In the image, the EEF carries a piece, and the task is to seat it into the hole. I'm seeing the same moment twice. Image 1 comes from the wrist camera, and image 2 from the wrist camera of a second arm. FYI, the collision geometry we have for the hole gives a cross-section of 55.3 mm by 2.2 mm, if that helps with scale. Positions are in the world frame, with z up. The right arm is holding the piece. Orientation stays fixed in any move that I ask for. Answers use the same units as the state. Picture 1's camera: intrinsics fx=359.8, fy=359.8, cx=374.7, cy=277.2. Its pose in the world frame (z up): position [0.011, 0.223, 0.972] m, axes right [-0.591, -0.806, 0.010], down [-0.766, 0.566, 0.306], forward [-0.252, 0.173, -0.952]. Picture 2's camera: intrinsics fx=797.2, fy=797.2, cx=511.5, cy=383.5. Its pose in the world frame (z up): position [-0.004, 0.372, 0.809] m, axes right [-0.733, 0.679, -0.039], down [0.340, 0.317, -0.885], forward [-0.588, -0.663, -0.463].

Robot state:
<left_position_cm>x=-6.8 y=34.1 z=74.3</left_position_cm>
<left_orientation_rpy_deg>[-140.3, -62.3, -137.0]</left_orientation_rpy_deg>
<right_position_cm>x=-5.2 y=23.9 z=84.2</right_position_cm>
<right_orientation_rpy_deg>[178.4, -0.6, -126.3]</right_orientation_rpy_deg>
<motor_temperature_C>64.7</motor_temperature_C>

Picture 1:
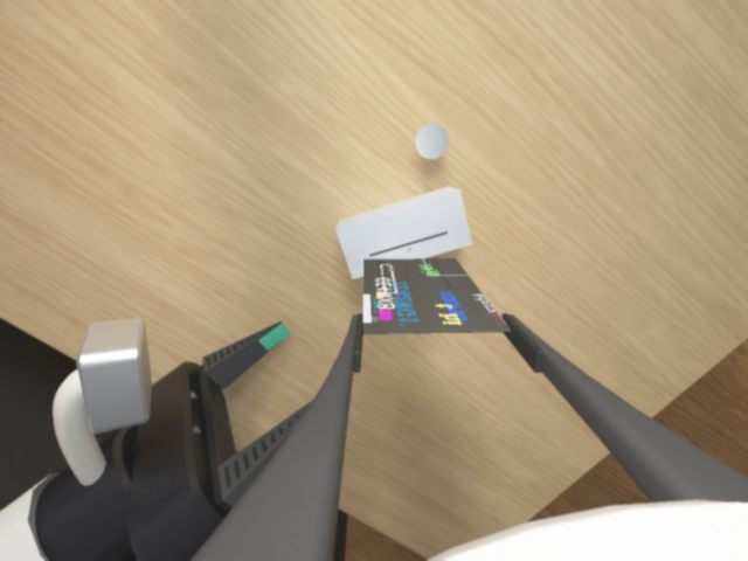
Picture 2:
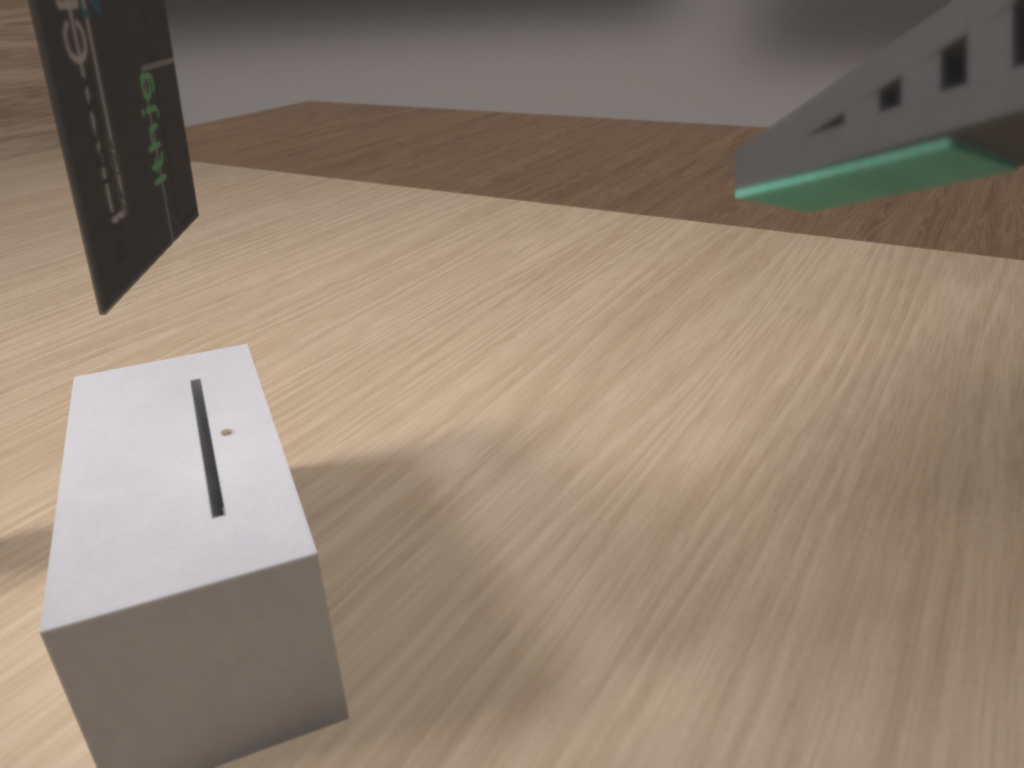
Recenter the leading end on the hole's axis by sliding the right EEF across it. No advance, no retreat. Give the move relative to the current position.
x=-0.1 y=-0.3 z=0.0
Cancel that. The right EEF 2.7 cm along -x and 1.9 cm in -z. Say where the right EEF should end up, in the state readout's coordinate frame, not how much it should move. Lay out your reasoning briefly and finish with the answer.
Now at x=-5.2 y=23.9 z=84.2
Move by x=-2.7 y=0.0 z=-1.9
x: -5.2 - 2.7 = -7.9
y: 23.9 + 0.0 = 23.9
z: 84.2 - 1.9 = 82.3
=> x=-7.9 y=23.9 z=82.3
